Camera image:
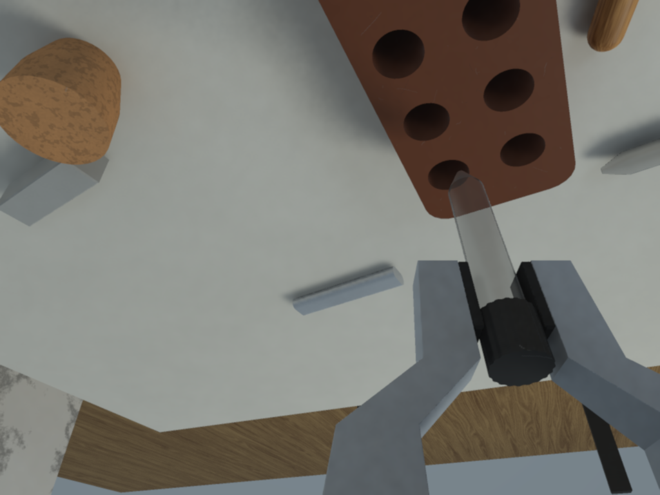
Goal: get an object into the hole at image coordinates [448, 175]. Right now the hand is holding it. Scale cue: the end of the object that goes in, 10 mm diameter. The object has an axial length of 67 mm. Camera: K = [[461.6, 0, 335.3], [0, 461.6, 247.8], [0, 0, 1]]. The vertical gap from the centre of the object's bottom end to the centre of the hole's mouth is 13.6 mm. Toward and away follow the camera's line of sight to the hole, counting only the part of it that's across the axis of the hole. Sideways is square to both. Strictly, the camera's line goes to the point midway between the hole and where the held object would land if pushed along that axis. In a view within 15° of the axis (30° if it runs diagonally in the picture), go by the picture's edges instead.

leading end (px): [460, 174]
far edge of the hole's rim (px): [451, 188]
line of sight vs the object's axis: 35°
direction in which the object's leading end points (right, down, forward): [0.03, -0.67, 0.74]
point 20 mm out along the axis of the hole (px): [458, 219]
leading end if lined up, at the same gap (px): [454, 204]
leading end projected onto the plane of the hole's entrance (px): [453, 144]

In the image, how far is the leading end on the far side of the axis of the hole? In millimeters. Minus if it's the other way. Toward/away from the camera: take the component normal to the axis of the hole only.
-13

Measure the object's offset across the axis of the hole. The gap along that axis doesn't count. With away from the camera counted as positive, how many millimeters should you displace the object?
13 mm

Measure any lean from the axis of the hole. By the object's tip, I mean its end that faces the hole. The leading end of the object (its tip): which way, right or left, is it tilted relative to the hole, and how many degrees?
Left, 2°

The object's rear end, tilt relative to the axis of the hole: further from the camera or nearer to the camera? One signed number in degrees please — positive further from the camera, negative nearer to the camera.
-10

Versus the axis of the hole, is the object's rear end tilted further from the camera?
no
